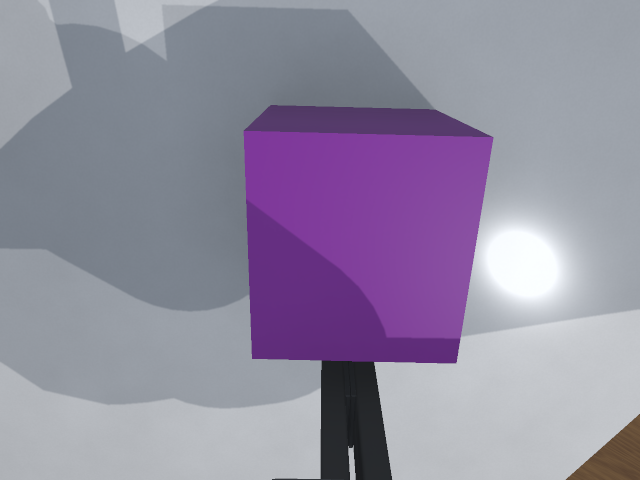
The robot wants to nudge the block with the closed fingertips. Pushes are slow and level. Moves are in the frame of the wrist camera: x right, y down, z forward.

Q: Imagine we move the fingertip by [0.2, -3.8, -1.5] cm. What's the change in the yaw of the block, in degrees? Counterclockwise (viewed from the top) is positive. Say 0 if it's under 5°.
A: 0
